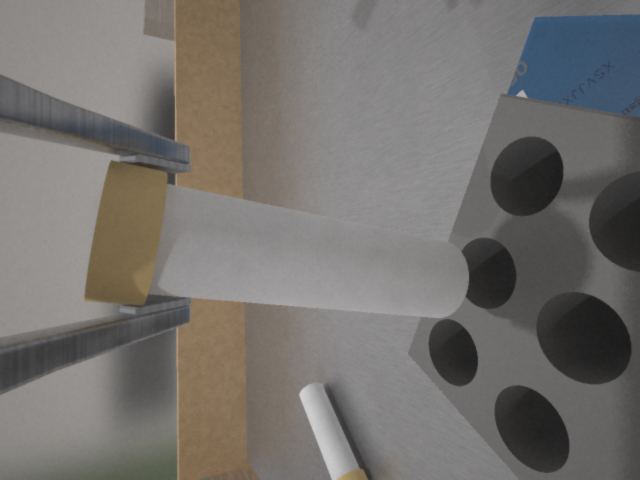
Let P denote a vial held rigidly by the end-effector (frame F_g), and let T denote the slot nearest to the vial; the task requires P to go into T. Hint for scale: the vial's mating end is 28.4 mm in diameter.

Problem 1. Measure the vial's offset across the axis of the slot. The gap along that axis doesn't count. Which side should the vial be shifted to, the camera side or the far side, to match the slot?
The far side, 4 mm.
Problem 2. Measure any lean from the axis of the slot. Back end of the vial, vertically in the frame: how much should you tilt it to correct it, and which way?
9.1°, down
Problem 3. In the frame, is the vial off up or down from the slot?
down
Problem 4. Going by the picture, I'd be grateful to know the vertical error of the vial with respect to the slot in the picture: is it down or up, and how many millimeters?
Down, 1 mm
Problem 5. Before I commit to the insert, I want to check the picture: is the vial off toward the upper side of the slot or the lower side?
It's off toward the lower side in the picture.
